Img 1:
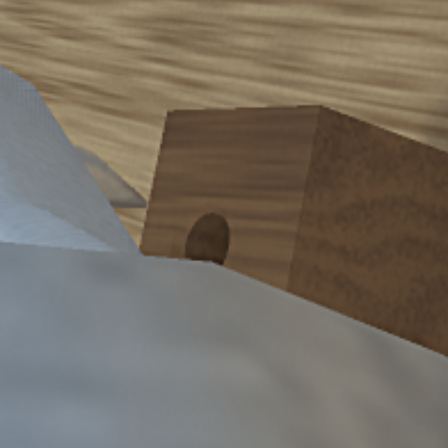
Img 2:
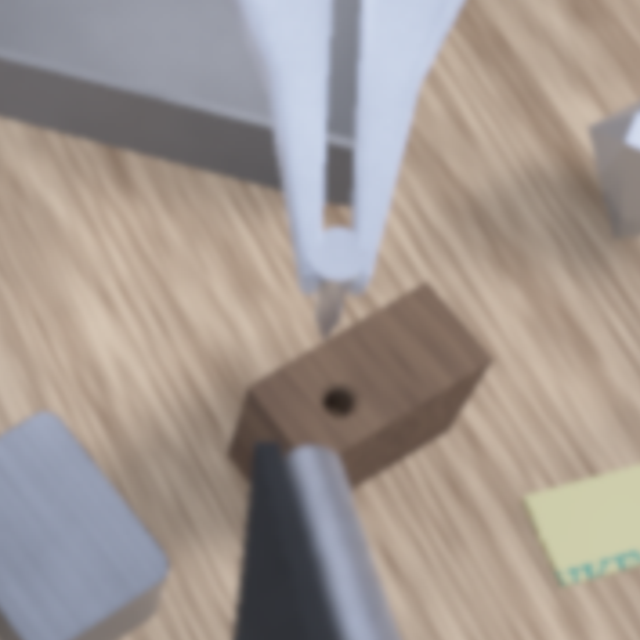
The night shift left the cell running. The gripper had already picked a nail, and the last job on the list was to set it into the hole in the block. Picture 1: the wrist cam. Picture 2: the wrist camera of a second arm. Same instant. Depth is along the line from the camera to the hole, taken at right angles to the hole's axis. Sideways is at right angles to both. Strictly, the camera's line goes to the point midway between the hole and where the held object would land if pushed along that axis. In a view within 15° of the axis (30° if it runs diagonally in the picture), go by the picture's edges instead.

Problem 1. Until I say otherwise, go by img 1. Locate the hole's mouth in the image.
(199, 244)
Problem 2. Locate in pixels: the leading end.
(144, 204)
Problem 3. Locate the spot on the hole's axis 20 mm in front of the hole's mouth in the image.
(44, 198)
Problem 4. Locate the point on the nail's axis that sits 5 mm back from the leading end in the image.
(106, 188)
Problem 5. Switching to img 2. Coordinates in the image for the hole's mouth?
(339, 401)
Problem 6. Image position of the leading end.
(323, 338)
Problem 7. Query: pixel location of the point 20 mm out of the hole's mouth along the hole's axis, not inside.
(359, 358)
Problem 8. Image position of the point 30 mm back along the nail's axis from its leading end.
(338, 256)
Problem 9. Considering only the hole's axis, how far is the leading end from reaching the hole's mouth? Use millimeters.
15.0 mm
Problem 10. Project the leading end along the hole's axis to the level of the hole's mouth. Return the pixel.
(310, 371)
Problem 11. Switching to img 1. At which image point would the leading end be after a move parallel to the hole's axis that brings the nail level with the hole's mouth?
(262, 240)
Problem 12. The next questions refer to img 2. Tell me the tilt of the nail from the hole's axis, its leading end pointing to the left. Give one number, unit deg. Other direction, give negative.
-6
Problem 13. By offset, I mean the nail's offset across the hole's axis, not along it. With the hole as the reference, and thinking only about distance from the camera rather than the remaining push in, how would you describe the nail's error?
Further from the camera than the target
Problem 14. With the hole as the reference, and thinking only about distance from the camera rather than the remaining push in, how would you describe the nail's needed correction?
Closer to the camera
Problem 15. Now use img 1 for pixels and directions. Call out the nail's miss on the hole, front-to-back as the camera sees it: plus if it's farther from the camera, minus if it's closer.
-9.4 mm
